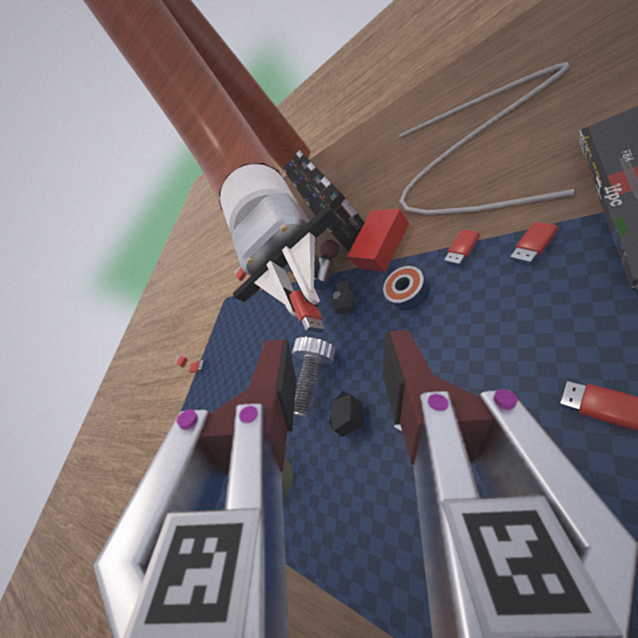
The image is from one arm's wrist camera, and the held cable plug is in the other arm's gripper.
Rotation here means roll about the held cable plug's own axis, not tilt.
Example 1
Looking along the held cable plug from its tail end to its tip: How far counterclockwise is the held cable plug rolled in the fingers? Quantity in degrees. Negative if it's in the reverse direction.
-14.1
